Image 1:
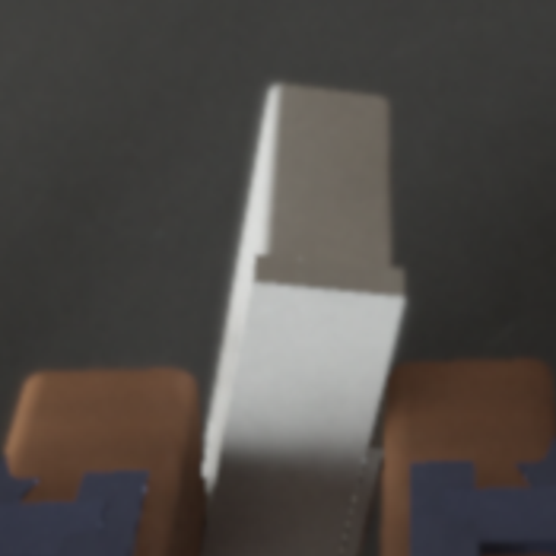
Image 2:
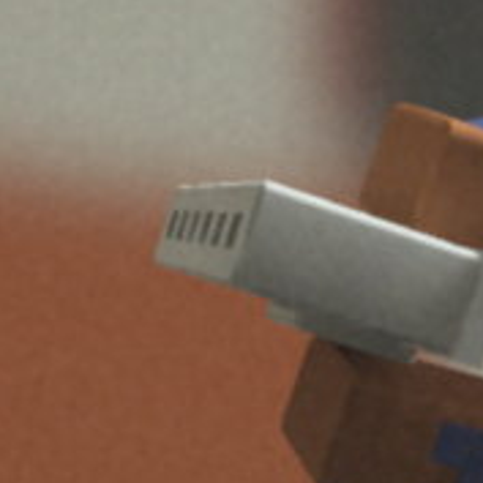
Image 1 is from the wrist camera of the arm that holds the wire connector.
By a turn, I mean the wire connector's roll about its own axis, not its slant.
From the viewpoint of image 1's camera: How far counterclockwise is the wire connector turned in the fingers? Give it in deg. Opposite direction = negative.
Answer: -11
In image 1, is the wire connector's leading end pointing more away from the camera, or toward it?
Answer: away
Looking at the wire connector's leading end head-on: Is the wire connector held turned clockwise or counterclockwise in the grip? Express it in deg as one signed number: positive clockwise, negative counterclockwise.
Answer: -11
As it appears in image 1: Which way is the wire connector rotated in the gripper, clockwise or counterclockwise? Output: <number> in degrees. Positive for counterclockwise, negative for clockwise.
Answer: -11
